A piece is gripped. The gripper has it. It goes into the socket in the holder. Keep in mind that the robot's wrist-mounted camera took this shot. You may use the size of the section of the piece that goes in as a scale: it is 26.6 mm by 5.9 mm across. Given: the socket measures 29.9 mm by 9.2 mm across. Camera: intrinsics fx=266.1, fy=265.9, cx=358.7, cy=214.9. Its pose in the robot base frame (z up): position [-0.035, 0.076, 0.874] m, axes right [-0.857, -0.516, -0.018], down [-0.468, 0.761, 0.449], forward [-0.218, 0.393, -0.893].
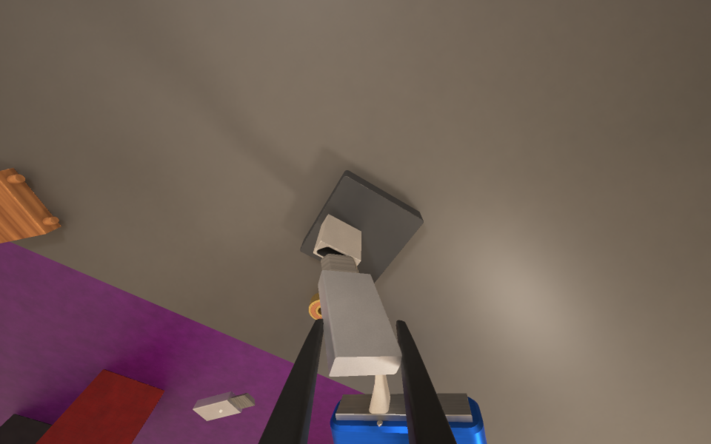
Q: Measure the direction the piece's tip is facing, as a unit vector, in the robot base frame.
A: [0.21, 0.12, -0.97]

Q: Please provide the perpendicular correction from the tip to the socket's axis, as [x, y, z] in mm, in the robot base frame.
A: [0.9, 2.1, 0.0]

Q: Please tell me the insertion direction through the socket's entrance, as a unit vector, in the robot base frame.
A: [0.00, 0.00, -1.00]

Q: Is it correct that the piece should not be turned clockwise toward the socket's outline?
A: No

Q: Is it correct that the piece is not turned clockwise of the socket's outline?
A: Yes

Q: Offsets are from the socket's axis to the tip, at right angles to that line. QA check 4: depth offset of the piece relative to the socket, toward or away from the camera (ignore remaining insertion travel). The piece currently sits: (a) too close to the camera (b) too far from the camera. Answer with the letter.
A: a

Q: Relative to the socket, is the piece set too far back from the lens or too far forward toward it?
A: Too far forward toward the lens, 1.6 mm.

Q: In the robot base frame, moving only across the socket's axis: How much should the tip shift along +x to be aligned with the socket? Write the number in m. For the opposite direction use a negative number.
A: 0.0009

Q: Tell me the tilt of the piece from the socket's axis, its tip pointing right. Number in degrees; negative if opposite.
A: -13

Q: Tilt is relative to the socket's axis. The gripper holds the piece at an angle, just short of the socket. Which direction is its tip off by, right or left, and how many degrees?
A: Left, 13 degrees

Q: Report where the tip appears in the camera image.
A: (339, 258)

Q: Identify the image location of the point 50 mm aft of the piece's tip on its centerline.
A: (352, 310)

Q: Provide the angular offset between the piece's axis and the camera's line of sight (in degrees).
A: 37°

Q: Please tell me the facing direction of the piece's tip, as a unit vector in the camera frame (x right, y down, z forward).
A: [-0.22, -0.44, 0.87]

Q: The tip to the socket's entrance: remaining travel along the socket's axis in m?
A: 0.0029 m

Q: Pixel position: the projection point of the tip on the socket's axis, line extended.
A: (336, 259)

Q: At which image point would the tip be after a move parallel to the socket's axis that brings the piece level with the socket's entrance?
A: (339, 255)
